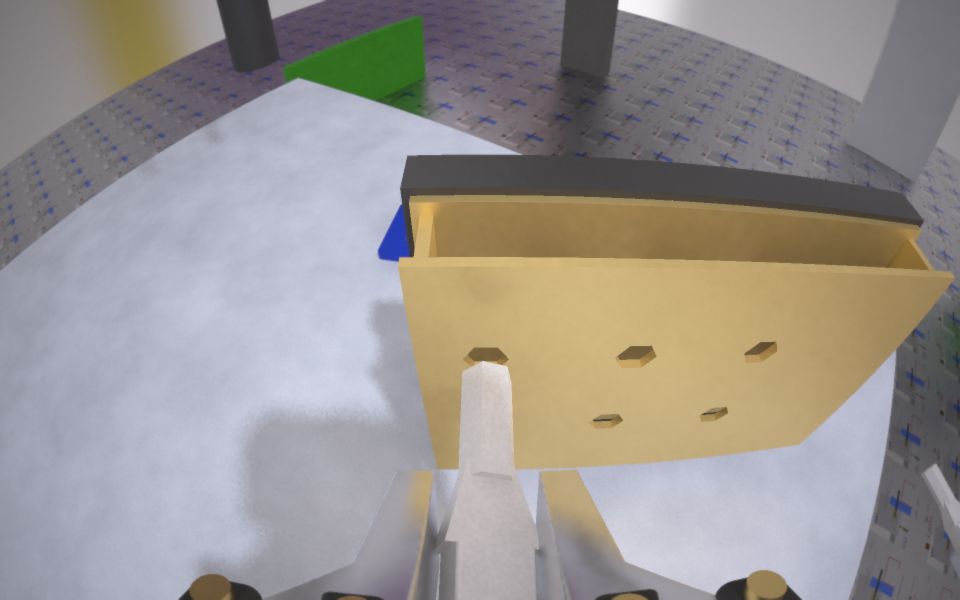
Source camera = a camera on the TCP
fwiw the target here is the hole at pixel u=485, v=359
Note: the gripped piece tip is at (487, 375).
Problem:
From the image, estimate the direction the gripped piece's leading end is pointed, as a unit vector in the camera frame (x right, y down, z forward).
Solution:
[0.01, -0.70, 0.71]

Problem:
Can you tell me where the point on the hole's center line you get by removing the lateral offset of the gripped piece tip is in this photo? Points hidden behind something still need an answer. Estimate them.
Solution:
(486, 410)

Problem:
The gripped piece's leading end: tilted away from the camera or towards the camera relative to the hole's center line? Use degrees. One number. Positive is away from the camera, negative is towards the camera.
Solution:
4

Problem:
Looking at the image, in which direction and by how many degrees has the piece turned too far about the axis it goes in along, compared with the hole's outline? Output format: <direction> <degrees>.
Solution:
clockwise 19

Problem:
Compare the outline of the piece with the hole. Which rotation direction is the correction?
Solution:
Counterclockwise

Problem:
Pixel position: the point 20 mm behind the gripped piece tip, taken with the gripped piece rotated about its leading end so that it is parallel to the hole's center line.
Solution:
(488, 474)

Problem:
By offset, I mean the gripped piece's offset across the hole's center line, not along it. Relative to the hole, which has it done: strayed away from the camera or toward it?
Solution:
toward

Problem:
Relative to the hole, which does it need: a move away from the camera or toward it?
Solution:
away

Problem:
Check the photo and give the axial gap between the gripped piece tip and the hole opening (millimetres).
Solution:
13

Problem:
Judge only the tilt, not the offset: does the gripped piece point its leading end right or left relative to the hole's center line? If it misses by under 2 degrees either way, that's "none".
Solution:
none
